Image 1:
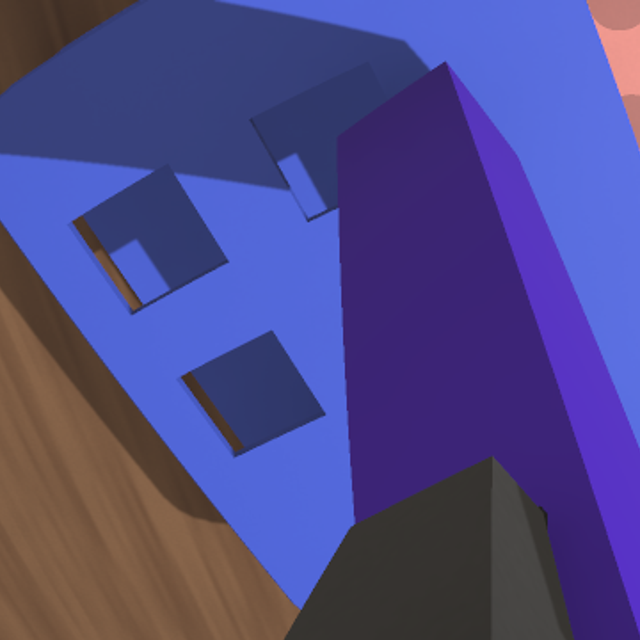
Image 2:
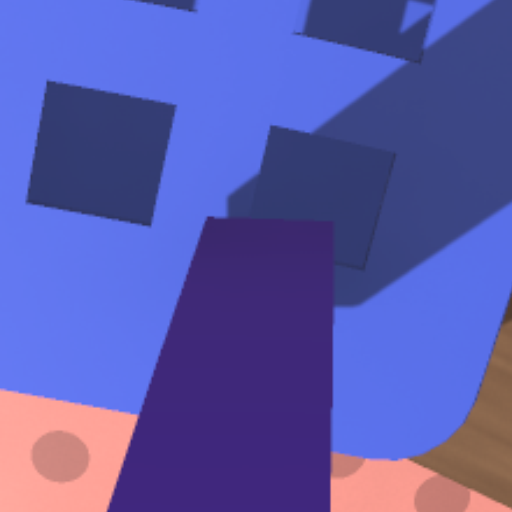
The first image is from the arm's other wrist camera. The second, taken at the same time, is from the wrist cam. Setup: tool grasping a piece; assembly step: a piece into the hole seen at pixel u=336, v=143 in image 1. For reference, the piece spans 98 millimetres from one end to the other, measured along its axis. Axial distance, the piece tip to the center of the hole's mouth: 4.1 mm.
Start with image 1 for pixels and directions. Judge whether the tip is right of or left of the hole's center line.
Right

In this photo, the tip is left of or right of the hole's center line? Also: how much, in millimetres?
Right, 12 mm

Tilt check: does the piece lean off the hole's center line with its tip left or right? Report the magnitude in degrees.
Left, 2.8°

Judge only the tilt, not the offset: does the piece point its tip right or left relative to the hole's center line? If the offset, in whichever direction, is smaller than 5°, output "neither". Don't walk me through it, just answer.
neither

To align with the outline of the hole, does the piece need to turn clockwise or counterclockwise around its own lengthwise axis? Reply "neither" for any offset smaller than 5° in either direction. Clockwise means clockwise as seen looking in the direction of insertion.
Clockwise

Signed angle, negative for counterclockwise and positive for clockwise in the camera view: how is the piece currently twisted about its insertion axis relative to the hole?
-12.1°

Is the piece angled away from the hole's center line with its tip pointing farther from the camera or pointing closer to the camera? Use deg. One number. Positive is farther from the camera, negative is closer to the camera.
-5.0

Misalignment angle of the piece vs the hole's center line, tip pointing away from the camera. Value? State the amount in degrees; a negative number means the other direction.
-5.0

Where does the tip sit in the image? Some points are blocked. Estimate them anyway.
[428, 145]

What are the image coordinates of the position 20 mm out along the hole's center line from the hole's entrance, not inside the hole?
[328, 191]

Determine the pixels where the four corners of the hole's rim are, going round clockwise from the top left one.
[249, 119], [368, 61], [421, 170], [307, 222]

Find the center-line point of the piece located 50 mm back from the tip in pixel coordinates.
[477, 347]

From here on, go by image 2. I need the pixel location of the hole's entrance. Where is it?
[318, 199]

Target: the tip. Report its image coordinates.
[269, 278]

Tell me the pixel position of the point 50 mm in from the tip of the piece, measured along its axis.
[243, 441]

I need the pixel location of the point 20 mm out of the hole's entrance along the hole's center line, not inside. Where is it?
[332, 244]

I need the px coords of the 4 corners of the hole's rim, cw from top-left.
[270, 124], [396, 153], [364, 270], [241, 245]

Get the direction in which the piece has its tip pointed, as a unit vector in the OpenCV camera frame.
[0.10, -0.47, 0.88]

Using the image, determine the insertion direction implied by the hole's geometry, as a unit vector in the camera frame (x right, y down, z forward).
[0.00, -0.48, 0.88]

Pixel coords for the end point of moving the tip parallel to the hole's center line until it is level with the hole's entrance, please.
[267, 268]

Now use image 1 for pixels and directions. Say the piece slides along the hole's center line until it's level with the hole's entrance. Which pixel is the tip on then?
[427, 136]
